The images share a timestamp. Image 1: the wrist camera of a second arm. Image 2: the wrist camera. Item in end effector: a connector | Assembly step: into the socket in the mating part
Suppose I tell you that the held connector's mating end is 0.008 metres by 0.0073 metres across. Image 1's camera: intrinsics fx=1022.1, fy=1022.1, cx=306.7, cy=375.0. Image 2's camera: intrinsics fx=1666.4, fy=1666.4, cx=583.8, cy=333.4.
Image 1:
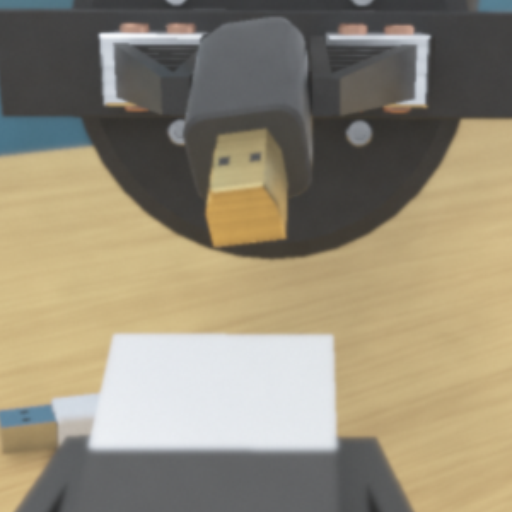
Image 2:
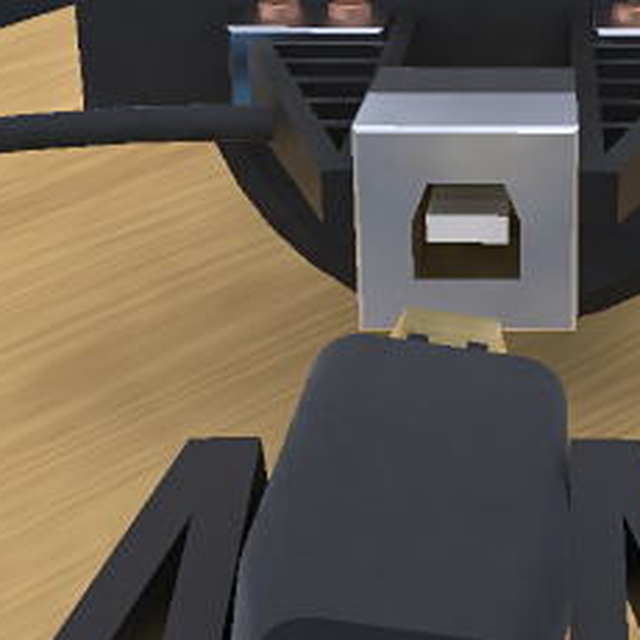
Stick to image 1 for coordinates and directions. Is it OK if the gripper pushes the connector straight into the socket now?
Not yet. Twist the connector 9° counterclockwise, as seen from its tail end. Then push it straight in.
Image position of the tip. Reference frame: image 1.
(243, 216)
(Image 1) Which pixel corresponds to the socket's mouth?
(228, 407)
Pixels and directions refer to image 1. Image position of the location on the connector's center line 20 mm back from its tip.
(251, 125)
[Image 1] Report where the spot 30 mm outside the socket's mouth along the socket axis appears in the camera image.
(244, 214)
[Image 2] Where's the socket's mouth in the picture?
(466, 232)
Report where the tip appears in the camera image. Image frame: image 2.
(444, 366)
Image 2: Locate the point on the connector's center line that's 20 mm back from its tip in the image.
(421, 507)
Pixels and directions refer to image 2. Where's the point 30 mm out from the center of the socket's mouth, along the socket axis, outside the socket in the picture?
(443, 368)
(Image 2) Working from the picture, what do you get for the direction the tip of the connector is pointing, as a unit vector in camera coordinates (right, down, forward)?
[-0.02, -0.34, 0.94]
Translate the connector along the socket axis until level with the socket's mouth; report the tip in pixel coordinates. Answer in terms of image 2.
(467, 231)
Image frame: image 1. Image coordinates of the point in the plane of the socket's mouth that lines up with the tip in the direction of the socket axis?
(227, 406)
